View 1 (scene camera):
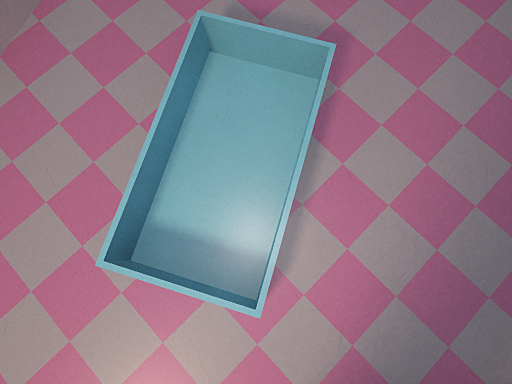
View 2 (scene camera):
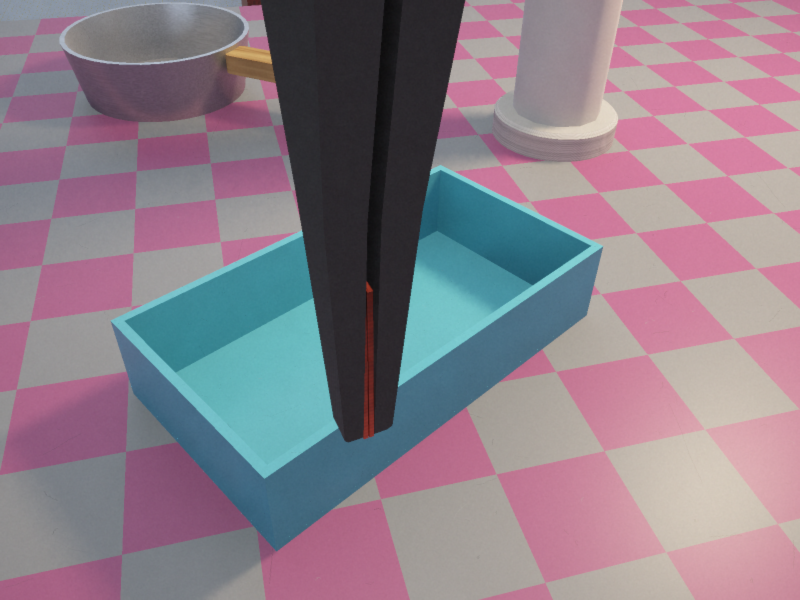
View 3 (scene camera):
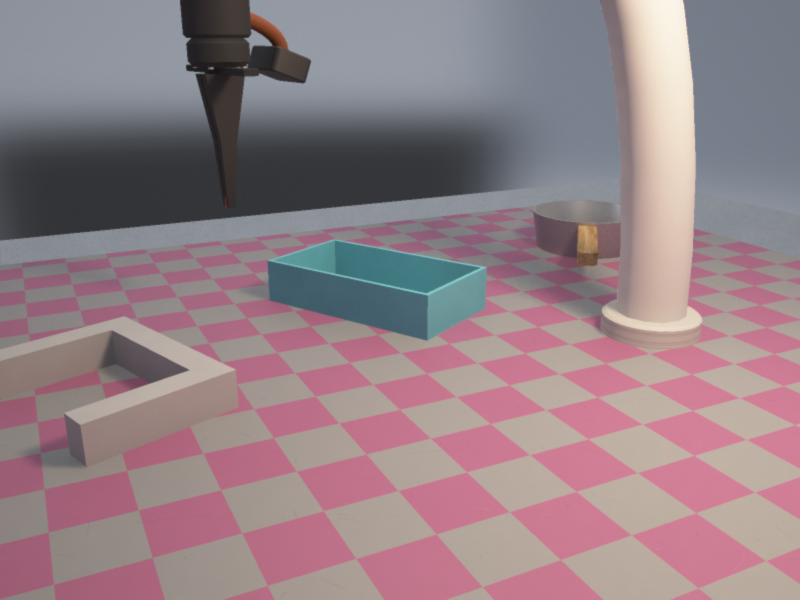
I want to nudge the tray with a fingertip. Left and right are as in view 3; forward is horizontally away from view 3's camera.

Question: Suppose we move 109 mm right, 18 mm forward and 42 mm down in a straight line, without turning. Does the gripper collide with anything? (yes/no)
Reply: no
